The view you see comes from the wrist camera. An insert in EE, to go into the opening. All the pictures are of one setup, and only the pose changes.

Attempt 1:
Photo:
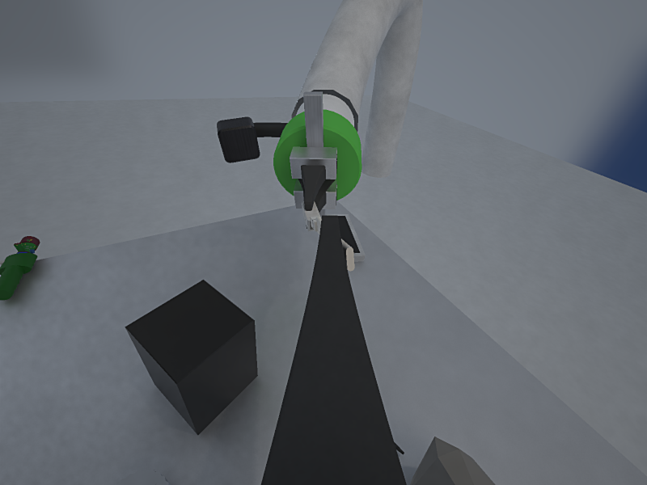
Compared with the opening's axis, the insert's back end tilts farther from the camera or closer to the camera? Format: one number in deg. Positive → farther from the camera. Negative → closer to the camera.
-20
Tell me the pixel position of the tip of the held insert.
[315, 221]
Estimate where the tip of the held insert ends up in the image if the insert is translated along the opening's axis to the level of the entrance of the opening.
[314, 219]
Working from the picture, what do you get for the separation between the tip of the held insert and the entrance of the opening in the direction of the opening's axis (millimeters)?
1.5 mm

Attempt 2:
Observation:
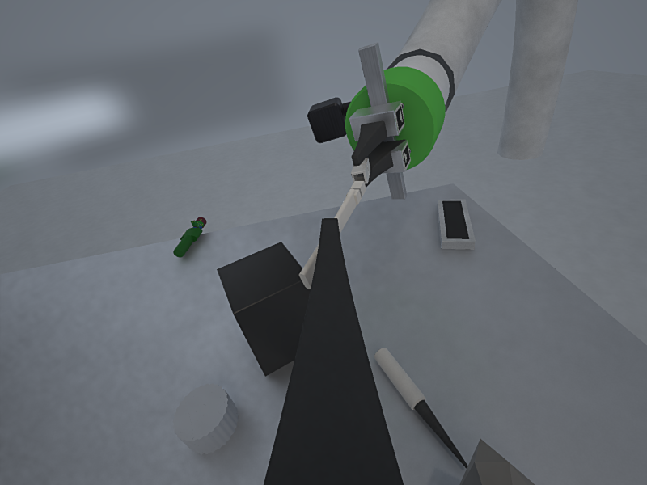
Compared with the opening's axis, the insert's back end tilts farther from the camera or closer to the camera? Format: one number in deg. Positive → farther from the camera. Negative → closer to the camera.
14
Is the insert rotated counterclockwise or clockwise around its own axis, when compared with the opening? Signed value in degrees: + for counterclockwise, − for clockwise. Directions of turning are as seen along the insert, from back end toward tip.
-1
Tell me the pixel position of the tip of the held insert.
[360, 185]
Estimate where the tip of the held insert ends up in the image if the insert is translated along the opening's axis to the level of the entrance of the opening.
[363, 174]
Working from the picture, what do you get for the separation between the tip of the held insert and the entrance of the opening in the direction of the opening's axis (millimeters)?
14.7 mm

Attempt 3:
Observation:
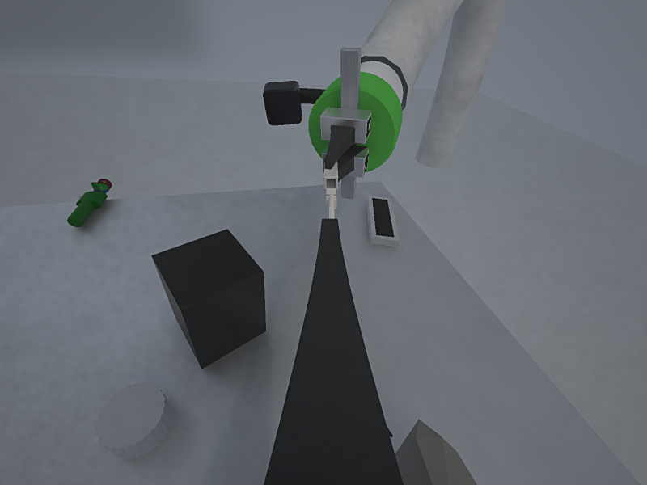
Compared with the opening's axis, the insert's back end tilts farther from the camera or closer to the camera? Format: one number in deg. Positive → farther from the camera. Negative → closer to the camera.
0
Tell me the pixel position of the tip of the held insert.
[331, 192]
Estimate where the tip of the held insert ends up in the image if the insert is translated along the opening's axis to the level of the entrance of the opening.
[331, 183]
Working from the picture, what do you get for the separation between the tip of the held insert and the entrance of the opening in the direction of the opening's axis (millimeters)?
11.4 mm

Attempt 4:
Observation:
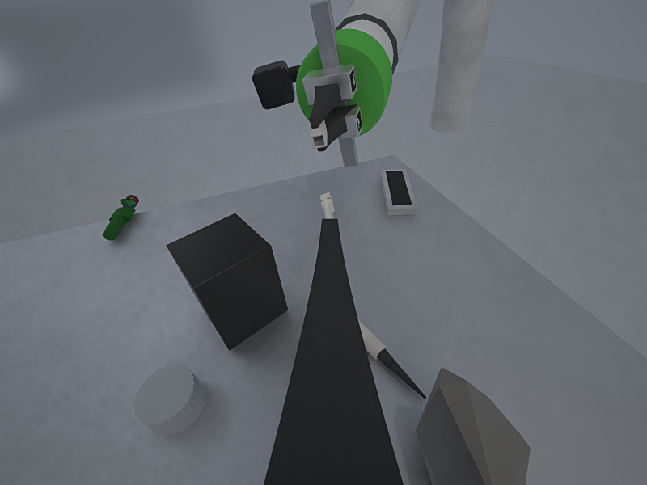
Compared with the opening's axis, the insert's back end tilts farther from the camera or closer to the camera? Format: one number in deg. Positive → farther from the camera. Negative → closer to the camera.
-3
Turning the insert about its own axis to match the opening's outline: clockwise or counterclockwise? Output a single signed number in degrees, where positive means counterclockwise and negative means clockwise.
-9
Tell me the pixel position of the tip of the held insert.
[326, 197]
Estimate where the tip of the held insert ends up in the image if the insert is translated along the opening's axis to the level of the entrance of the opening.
[326, 178]
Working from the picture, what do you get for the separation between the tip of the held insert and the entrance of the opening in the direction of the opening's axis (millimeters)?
24.1 mm

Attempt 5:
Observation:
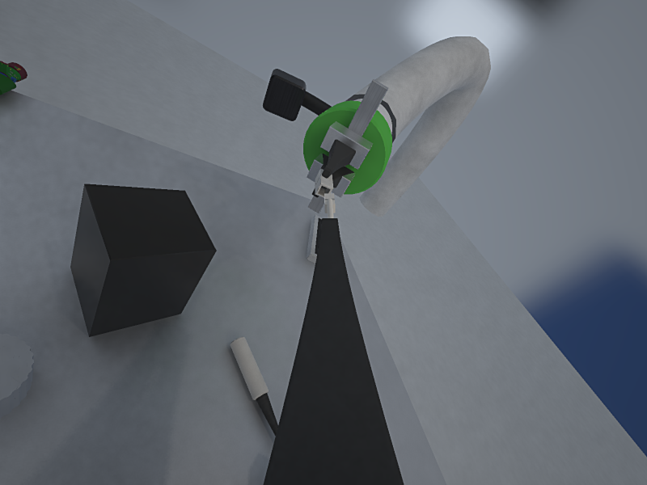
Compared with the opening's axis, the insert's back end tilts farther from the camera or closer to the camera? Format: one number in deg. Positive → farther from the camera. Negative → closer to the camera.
0
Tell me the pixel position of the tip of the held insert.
[329, 197]
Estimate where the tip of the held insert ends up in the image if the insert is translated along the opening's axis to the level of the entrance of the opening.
[328, 189]
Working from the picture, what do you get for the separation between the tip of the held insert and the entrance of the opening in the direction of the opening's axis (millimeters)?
10.5 mm

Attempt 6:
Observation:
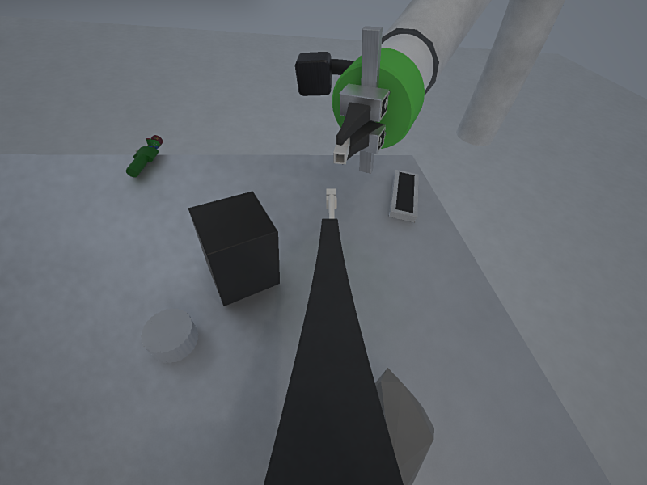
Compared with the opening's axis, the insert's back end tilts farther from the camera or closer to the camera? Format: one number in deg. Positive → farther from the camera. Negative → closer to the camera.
-8
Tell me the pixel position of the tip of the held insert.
[331, 192]
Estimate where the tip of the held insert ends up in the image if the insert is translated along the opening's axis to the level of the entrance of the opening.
[340, 157]
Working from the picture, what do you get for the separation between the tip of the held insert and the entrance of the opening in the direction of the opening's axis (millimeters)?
40.8 mm

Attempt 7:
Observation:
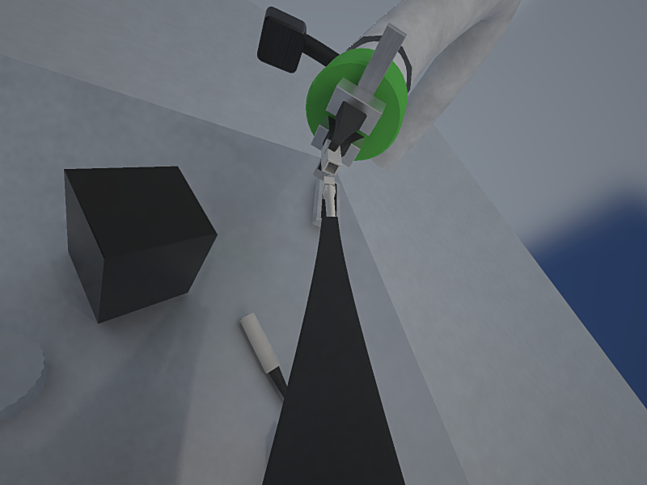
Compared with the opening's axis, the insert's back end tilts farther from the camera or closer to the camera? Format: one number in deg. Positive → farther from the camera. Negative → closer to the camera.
0
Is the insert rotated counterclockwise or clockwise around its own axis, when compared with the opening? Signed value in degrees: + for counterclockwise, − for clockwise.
13
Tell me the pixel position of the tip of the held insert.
[328, 180]
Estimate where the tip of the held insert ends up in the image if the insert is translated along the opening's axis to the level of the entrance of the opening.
[328, 178]
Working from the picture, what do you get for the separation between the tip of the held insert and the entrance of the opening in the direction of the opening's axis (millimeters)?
2.3 mm
